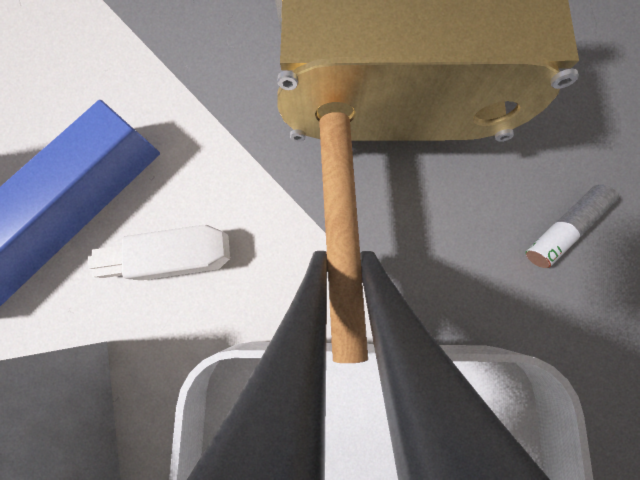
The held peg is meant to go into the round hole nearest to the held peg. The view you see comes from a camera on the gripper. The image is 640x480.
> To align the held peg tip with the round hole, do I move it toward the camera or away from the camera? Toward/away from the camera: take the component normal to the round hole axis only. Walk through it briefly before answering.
Tip at (334, 121), round hole at (335, 114)
Gap along the axis ≈ 0.5 mm
Pushed straight in, it lands at (334, 120)
Its miss has a component of 5.4 px away from the camera
Scale that way ≈ 1.61 px/mm
Offset = 5.4 / 1.61 = 3.4 mm
=> Toward
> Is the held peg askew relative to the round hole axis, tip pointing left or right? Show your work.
Tip at (334, 121)
50 mm back along its center line: (343, 254)
If it were straight, that would be at (334, 254)
The difference has a component of 9.3 px right
At about 2.96 px/mm, that's 9.3 / 2.96 = 3.1 mm
Its back end leans asin(3.1 / 50) = 4° that way, so its tip points left
=> Left
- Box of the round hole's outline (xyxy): [316, 103, 353, 125]
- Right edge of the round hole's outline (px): (353, 114)
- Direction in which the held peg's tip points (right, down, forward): [-0.05, -0.98, 0.20]
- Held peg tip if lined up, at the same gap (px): (335, 116)
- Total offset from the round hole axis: 3.4 mm
